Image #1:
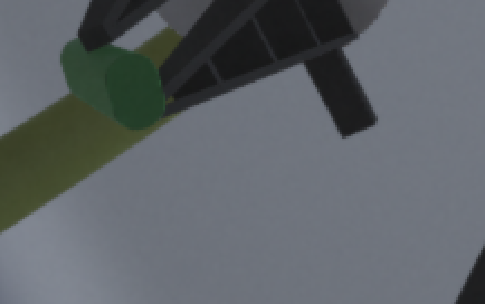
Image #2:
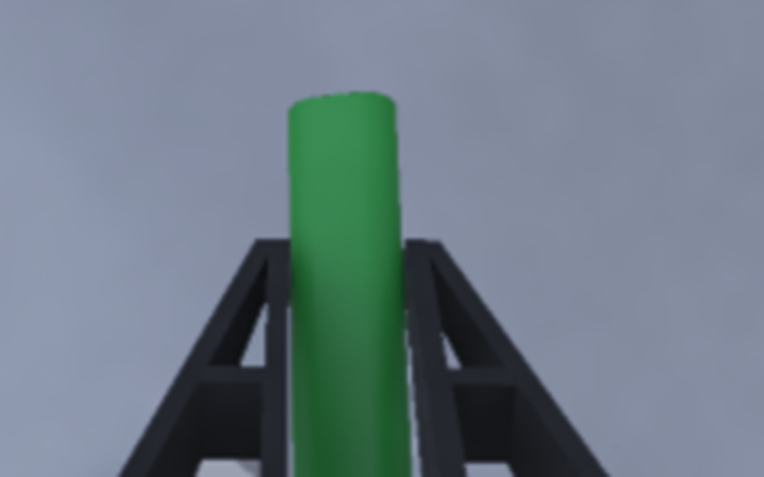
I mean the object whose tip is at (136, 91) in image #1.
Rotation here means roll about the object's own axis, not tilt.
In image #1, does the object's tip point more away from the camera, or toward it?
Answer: toward
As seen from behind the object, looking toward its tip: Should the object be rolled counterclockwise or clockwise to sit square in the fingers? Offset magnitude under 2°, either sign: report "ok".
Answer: clockwise
